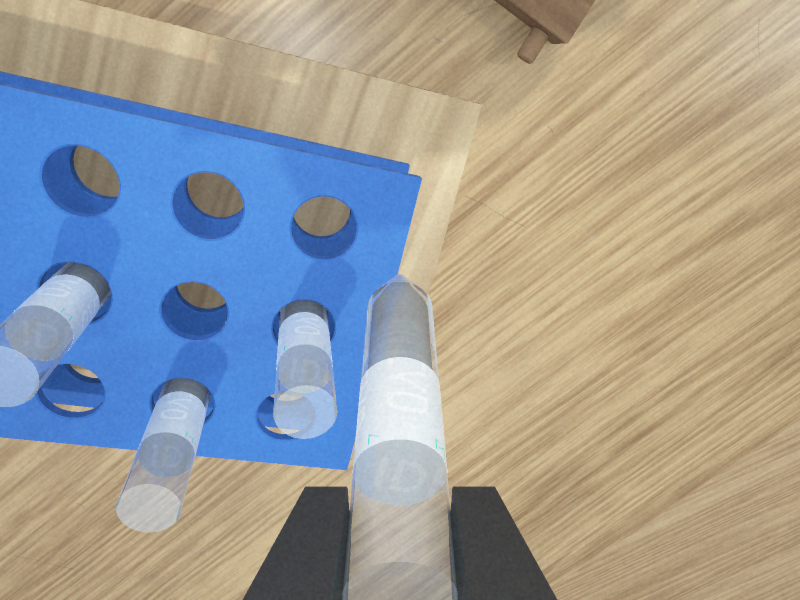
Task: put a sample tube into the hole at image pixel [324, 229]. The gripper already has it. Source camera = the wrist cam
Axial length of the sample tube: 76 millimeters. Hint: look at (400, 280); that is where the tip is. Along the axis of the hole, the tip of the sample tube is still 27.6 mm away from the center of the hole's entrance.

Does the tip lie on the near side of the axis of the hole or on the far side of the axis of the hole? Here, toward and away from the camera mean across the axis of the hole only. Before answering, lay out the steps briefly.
Tip at (400, 280), hole at (324, 229)
Gap along the axis ≈ 27.6 mm
Pushed straight in, it lands at (384, 244)
Its miss has a component of 31.4 px to the far side
Scale that way ≈ 3.56 px/mm
Offset = 31.4 / 3.56 = 8.8 mm
Final answer: Far side
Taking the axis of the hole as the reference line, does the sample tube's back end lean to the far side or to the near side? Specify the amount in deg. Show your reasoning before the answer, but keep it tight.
If it were straight, the sample tube would be seen about 23° from end-on
It's seen about 30° from end-on
Its back end leans 30 - 23 = 7° to the far side, so its tip points to the near side
Final answer: 7° to the far side
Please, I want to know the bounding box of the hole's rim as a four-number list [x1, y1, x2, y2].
[291, 197, 356, 259]
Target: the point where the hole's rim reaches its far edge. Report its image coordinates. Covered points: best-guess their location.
(333, 258)
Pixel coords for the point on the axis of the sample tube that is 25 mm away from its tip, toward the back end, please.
(400, 344)
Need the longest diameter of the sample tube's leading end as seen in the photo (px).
15
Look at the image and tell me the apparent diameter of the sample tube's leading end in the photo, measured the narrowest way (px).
13
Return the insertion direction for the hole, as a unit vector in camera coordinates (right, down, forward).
[-0.16, -0.39, 0.91]
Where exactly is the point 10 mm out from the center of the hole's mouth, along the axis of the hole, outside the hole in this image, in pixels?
(325, 240)
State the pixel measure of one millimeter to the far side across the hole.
3.7
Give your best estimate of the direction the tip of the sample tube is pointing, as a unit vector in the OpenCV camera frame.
[0.00, -0.52, 0.85]
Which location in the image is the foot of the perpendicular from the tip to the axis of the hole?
(329, 263)
